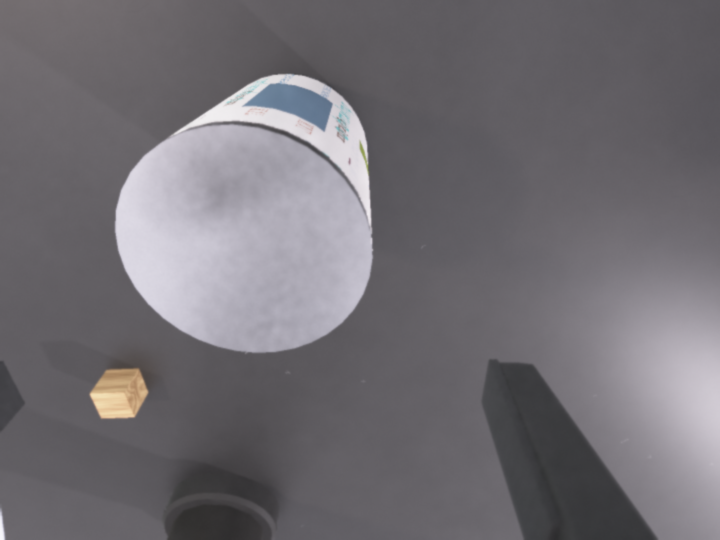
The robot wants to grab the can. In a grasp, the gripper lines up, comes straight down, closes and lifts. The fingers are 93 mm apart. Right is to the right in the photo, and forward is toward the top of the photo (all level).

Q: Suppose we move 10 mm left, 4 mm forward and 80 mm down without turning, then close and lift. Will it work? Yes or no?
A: Yes

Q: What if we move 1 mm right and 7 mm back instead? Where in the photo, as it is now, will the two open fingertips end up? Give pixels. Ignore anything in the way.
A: (33, 407) and (484, 406)

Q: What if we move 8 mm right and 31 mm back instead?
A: (102, 481) and (501, 480)

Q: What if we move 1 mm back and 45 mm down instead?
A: (120, 273) and (446, 272)

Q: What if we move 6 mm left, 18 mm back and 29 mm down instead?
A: (90, 356) and (428, 355)
